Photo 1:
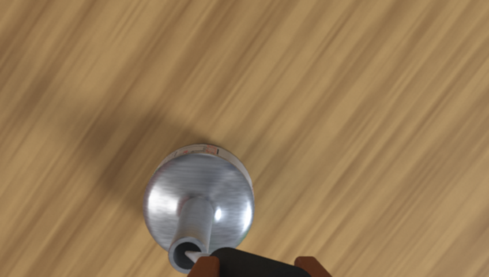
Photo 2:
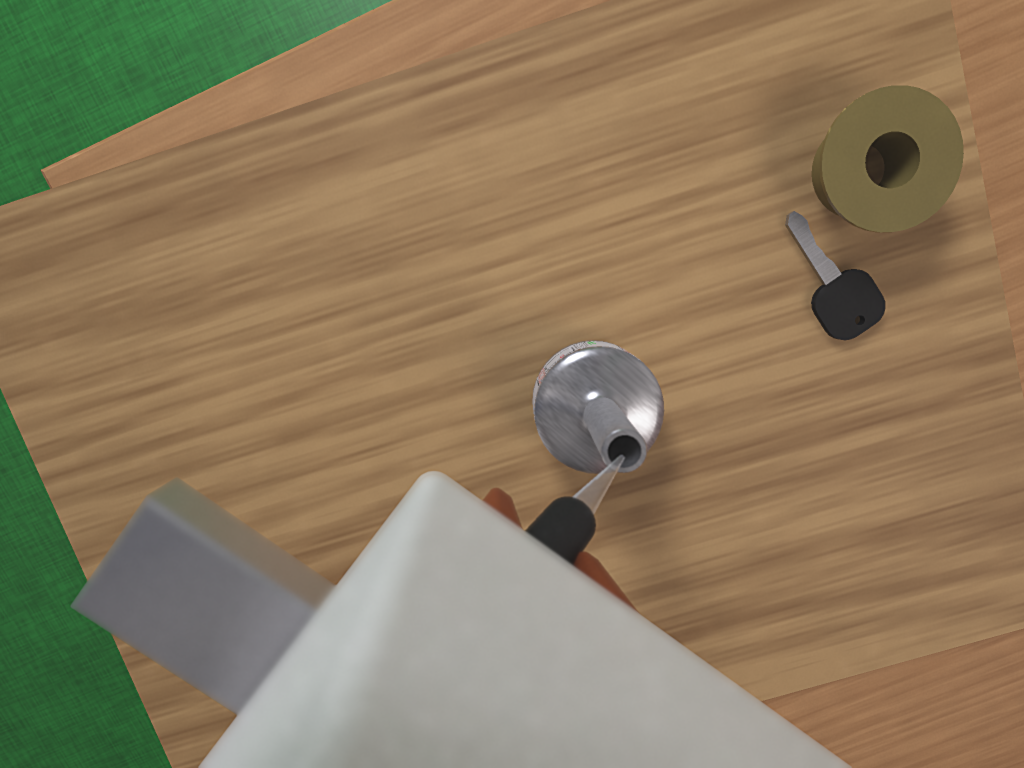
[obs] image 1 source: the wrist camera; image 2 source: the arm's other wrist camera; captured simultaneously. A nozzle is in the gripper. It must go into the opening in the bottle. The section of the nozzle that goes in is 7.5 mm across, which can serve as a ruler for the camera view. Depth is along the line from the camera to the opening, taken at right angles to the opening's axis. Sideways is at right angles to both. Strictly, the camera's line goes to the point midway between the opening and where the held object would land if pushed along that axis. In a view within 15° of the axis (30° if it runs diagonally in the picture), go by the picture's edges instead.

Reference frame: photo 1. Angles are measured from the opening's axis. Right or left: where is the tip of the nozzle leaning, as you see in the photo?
left

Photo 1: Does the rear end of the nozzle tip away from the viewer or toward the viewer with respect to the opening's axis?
Toward

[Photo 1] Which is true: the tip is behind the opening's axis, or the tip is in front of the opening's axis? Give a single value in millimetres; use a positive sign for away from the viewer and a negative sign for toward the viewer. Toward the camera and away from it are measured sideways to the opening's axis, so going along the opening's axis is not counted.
-2

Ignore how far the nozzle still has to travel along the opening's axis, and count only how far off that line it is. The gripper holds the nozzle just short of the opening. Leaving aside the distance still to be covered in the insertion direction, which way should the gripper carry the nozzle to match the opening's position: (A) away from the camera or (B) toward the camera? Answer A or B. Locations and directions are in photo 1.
A
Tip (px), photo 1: (187, 253)
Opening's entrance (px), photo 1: (187, 255)
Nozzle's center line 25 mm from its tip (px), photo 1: (204, 260)
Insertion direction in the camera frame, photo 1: [0.00, -0.17, 0.99]
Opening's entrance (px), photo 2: (624, 451)
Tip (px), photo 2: (621, 457)
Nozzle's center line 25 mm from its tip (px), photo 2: (599, 485)
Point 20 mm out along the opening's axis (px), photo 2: (637, 471)
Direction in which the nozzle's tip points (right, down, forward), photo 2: [0.39, -0.19, 0.90]
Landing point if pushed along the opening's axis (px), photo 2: (620, 455)
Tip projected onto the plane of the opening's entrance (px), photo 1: (187, 251)

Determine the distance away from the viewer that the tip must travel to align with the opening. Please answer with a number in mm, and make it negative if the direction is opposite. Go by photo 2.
-1
